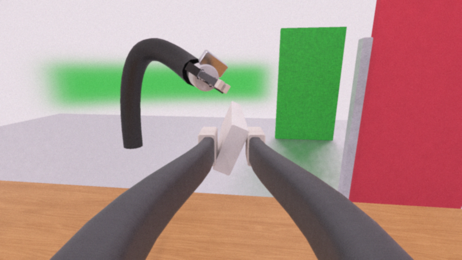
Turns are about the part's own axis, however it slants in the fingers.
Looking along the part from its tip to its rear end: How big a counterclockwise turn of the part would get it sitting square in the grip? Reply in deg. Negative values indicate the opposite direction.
-23
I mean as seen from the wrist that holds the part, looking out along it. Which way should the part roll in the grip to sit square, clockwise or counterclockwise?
Counterclockwise
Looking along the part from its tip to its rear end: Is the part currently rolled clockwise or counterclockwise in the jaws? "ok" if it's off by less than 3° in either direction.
Counterclockwise
